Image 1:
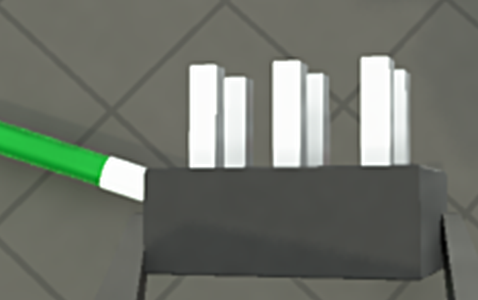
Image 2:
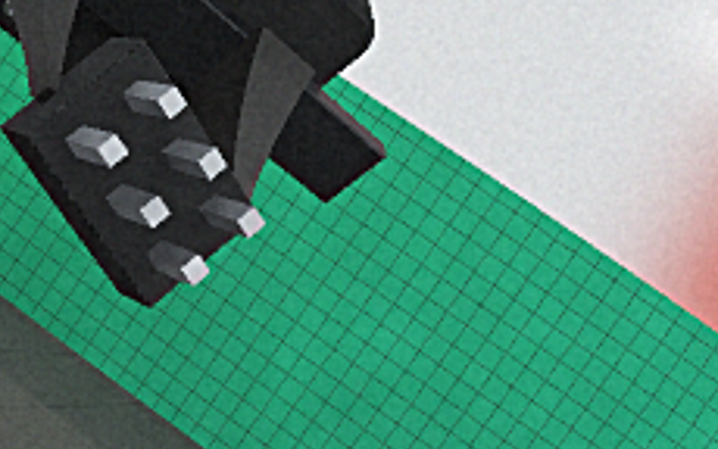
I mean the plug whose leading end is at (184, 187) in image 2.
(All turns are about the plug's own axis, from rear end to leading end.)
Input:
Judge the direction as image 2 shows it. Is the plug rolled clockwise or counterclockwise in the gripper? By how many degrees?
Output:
clockwise, 16.9 deg

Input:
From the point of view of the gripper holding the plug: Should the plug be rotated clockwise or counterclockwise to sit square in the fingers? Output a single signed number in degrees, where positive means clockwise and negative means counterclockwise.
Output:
16.9

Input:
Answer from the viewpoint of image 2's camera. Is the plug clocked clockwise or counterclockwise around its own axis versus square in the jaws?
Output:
clockwise

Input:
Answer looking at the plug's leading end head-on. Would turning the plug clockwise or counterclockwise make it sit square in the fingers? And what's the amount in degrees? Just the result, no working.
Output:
counterclockwise, 16.9 deg
